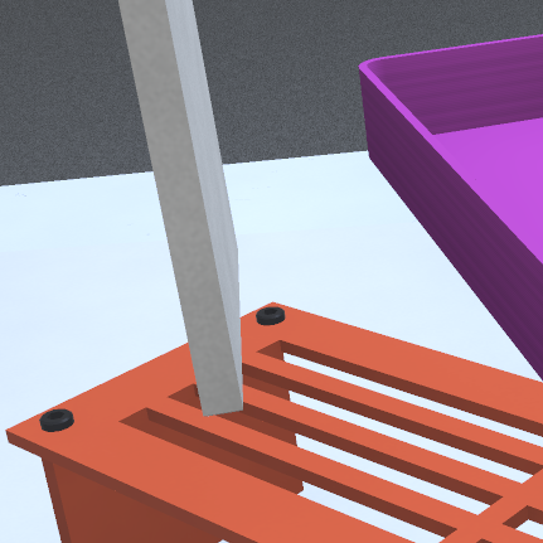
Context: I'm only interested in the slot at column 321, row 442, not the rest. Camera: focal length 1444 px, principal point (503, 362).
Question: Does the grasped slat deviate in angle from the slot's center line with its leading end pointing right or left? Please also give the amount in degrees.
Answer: Right, 1°
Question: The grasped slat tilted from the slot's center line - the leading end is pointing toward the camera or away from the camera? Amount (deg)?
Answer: Toward, 2°
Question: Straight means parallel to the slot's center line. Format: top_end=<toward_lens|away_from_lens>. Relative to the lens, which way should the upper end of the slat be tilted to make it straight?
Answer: top_end=toward_lens
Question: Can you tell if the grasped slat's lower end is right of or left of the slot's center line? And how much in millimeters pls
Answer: Left, 11.1 mm
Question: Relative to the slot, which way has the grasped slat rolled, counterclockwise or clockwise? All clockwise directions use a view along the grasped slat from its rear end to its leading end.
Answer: Clockwise
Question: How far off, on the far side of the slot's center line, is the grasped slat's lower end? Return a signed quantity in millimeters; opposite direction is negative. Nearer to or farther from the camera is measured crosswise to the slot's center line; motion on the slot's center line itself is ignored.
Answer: 10.6
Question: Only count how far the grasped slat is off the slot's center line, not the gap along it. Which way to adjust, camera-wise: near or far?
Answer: Near.
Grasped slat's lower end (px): (223, 322)
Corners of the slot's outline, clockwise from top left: (166, 396), (193, 383), (503, 496), (477, 514)
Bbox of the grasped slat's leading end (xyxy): [203, 250, 243, 417]
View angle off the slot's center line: 62°
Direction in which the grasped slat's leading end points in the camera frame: [0.10, 0.91, 0.41]
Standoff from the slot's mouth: 16.2 mm
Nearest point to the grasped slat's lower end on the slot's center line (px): (307, 340)
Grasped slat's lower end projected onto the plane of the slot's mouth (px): (239, 421)
